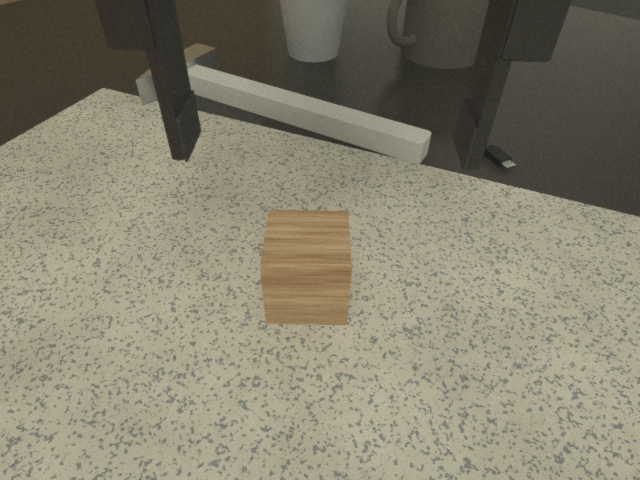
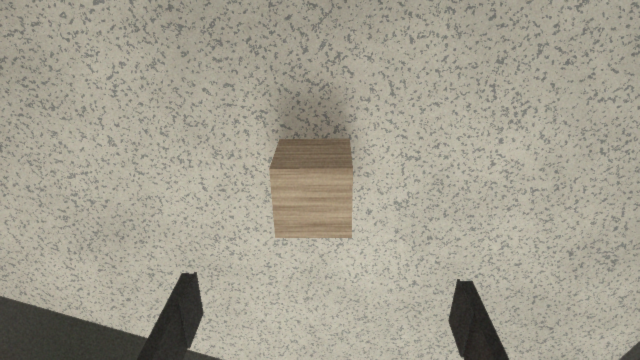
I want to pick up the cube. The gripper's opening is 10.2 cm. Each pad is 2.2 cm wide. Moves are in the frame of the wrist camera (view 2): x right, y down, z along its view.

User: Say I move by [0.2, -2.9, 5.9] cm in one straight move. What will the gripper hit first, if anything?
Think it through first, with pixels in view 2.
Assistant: Path of the gripper's tip: [325, 296] to [327, 212]
Height above the table: 9.8 cm to 3.2 cm
Nothing is in the way.
Answer: Nothing

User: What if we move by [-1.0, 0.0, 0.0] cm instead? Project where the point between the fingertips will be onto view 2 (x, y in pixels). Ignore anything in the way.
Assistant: [300, 296]

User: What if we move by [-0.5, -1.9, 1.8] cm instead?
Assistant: [313, 243]

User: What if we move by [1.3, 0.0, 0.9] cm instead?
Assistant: [356, 290]

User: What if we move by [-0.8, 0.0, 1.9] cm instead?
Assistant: [307, 283]
